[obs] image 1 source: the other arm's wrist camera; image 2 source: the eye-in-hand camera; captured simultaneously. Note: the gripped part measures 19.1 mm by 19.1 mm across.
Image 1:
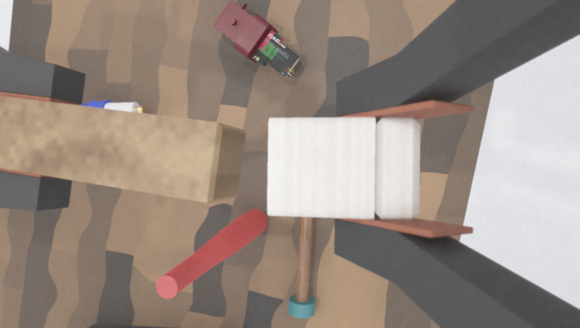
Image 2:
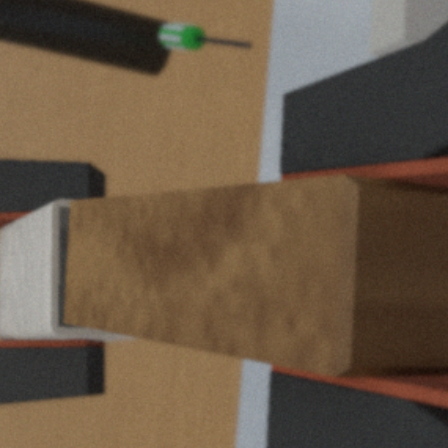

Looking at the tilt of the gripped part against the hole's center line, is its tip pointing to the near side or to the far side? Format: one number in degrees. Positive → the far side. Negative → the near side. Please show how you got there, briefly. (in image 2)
If it were straight, the gripped part would be seen about 23° from end-on
It's seen about 25° from end-on
Its back end leans 25 - 23 = 2° to the far side, so its tip points to the near side
So: -2

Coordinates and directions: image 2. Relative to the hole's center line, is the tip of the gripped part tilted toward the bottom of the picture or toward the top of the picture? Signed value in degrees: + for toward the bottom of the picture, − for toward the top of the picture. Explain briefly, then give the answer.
Tip at (119, 264)
50 mm back along its center line: (304, 273)
If it were straight, that would be at (286, 219)
The difference has a component of 57.7 px toward the bottom of the picture
At about 8.67 px/mm, that's 57.7 / 8.67 = 6.7 mm
Its back end leans asin(6.7 / 50) = 8° that way, so its tip points toward the top of the picture
So: -8

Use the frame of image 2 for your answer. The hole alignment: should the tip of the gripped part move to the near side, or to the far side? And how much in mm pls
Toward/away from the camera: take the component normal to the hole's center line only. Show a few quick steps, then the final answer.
Image 2: tip at (119, 264), hole at (115, 268)
Image 1: tip at (230, 163), hole at (277, 166)
Let g be the gap along the axis, d the offset away from image 2's camera, and s the offset downward in image 2
s ≈ -0.5 mm
In image 2 it looks 0.9 mm out along the axis: 0.39 g + 0.92 d = 0.9
In image 1 it looks 12.0 mm out along the axis: 0.98 g - 0.19 d - 0.06 s = 12.0
Solving: g = 11.5 mm, d = -3.9 mm
So: 3.9 mm to the far side

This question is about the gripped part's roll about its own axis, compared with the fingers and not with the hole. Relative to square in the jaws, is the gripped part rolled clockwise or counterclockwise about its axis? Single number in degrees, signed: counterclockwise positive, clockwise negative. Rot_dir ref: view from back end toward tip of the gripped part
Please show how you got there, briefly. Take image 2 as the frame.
Across its tip, its midline runs from (116, 317) to (122, 211)
Square in the fingers, that would run from (116, 317) to (122, 211)
So it's rolled about 0°
So: 0

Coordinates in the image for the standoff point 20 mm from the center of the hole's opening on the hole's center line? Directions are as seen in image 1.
(204, 165)

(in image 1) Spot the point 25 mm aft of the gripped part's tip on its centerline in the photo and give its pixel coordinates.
(144, 151)

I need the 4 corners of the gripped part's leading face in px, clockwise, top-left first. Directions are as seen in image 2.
(73, 207), (168, 215), (163, 318), (67, 316)

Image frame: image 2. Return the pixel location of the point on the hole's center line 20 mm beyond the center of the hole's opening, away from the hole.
(163, 256)

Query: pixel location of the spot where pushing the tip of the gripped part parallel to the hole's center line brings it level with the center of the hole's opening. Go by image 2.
(94, 271)

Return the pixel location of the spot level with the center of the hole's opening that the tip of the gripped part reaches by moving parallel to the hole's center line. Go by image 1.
(274, 164)
